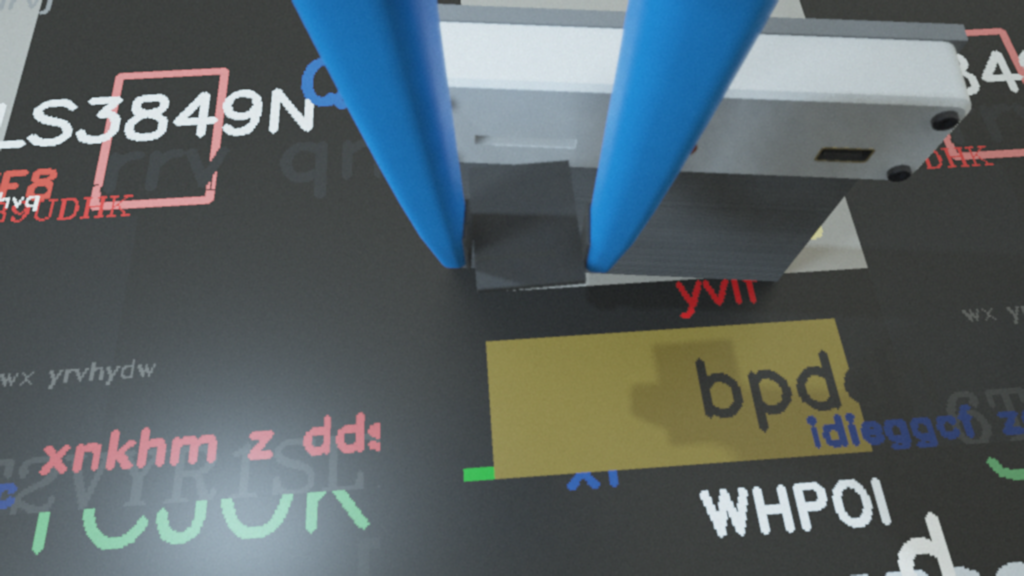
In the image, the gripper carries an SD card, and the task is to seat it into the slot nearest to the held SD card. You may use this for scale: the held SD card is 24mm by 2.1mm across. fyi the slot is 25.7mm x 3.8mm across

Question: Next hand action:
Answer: Swing the SD card's rear end 8° left, pivoting on its leading end. Shift the SD card 1.4 mm right and 6.4 mm to the far side. Then push it straight in.

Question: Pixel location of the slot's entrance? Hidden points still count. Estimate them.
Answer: (525, 141)

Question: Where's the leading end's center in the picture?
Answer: (518, 166)

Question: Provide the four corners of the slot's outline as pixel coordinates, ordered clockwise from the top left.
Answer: (474, 135), (576, 139), (575, 148), (474, 144)

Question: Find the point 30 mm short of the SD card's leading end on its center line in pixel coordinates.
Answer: (530, 278)

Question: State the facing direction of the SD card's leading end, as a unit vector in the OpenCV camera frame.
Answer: [-0.09, -0.90, 0.43]

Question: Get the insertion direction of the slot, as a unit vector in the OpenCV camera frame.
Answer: [0.04, -0.90, 0.43]

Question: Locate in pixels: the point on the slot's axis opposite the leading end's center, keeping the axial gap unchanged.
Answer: (523, 181)

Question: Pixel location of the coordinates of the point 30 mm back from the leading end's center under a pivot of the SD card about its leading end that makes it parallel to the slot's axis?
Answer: (513, 279)
